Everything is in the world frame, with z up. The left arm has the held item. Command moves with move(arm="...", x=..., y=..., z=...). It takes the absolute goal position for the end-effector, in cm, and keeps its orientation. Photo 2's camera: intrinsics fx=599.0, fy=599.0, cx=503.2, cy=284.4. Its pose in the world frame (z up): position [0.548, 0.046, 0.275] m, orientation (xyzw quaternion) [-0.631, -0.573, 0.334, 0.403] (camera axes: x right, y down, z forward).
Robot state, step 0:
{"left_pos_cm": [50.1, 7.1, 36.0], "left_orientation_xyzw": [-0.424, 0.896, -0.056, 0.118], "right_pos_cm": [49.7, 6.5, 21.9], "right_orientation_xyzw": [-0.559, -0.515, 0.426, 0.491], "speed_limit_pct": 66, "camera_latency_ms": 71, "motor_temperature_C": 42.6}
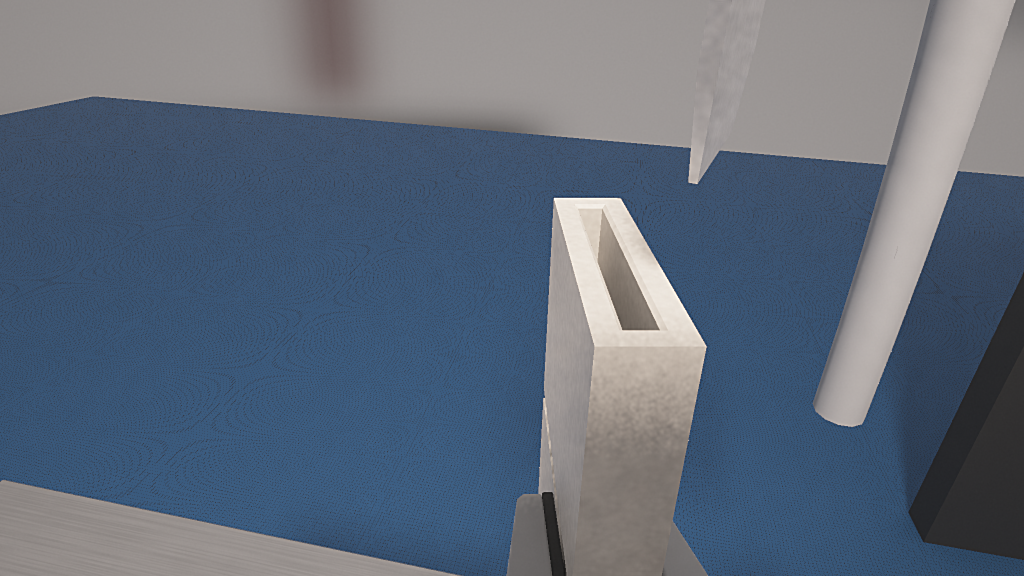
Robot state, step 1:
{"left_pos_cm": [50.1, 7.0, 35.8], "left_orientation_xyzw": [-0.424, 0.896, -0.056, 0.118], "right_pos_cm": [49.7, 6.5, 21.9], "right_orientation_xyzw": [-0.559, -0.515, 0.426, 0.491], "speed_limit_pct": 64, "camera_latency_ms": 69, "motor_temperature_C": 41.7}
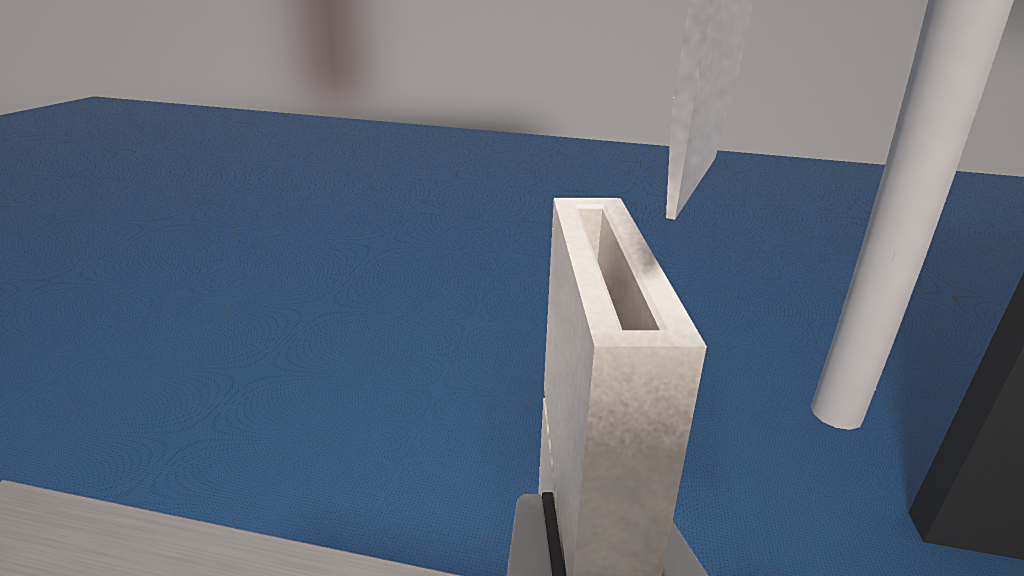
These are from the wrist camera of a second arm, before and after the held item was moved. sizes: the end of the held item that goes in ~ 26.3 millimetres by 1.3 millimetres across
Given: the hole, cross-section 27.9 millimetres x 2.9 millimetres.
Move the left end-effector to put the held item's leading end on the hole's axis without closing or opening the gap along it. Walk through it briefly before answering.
Now at [50.1, 7.0, 35.8]
Move by [-0.4, -0.6, 0.0]
x: 50.1 - 0.4 = 49.7
y: 7.0 - 0.6 = 6.4
z: 35.8 + 0.0 = 35.8
=> move(arm="left", x=49.7, y=6.4, z=35.8)
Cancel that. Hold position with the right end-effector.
move(arm="right", x=49.7, y=6.5, z=21.9)
